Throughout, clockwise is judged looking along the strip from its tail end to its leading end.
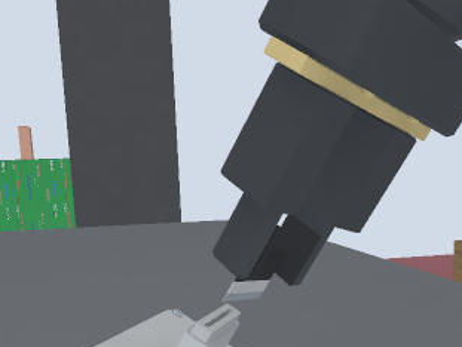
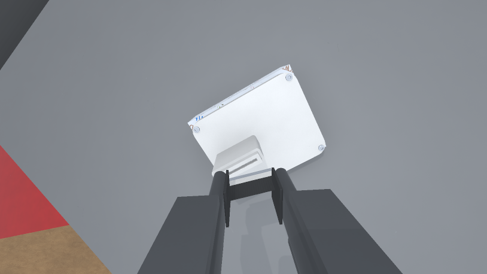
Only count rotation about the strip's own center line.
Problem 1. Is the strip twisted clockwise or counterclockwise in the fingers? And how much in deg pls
counterclockwise, 12°
